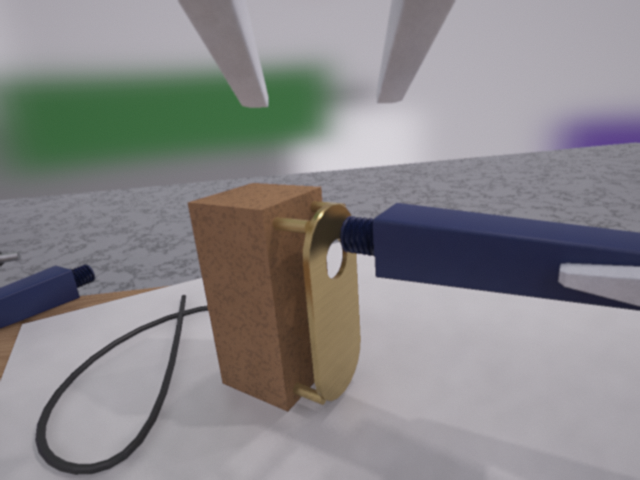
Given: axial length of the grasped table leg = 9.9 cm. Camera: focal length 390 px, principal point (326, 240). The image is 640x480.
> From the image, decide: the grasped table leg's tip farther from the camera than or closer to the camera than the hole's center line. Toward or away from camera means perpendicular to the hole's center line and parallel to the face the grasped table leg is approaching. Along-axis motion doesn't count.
Farther

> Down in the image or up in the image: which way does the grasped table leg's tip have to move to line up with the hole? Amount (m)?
Down, 0.0109 m

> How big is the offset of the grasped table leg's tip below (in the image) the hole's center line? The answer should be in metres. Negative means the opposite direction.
-0.0109

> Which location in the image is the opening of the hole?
(337, 259)

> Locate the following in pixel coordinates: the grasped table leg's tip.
(348, 234)

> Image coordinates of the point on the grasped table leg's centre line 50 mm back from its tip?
(472, 249)

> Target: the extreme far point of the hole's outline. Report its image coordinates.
(346, 260)

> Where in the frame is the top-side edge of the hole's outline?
(340, 239)

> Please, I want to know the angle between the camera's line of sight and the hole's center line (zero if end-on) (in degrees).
61°

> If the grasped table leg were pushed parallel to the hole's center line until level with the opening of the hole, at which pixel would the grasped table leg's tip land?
(348, 234)

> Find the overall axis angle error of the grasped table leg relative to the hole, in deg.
0°
